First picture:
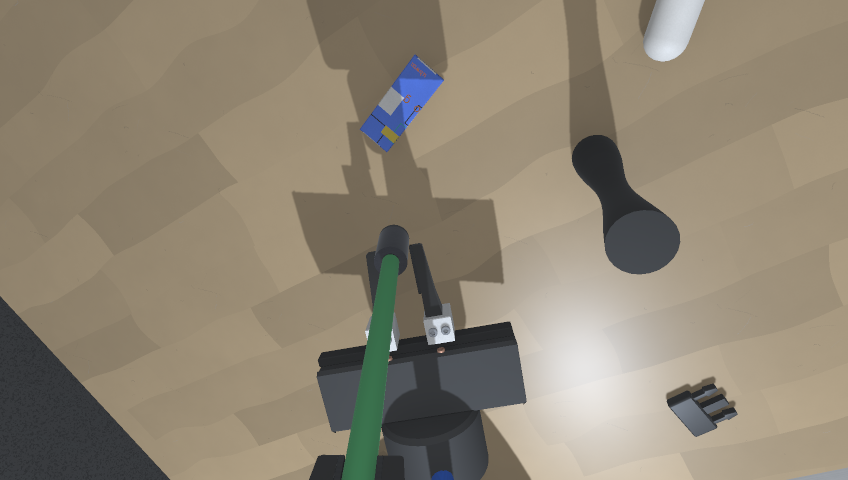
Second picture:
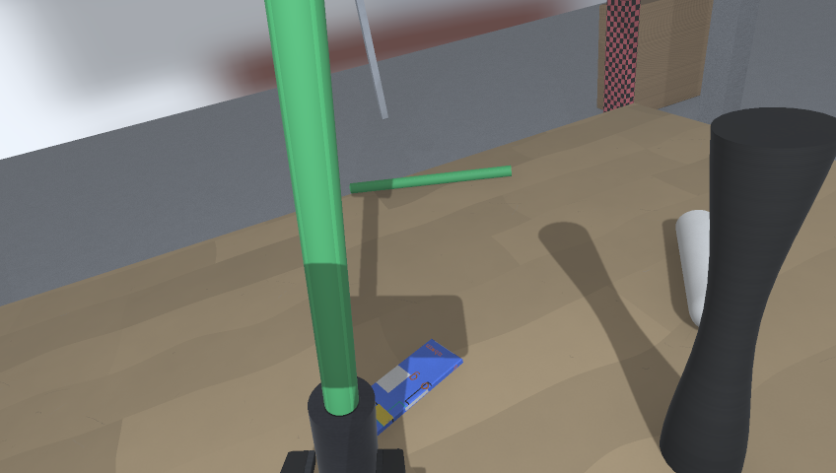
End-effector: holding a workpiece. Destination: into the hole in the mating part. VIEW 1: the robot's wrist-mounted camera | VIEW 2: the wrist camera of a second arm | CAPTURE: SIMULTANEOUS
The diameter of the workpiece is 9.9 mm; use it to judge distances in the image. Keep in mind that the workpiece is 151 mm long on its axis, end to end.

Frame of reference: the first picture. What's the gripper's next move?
It's lined up and straight, so push it straight in.
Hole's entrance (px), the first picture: (390, 262)
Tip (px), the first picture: (390, 262)
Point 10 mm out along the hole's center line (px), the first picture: (389, 269)
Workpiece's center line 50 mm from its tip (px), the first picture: (383, 308)
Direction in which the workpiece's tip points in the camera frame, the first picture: [0.00, -0.40, 0.92]
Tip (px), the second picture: (341, 400)
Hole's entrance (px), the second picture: (341, 401)
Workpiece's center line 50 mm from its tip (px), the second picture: (325, 259)
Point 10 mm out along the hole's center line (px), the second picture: (338, 377)
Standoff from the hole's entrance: 0.1 mm
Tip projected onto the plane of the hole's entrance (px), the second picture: (341, 401)
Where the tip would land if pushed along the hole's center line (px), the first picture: (390, 262)

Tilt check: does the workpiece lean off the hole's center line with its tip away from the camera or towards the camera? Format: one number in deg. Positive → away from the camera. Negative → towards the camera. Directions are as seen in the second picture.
0
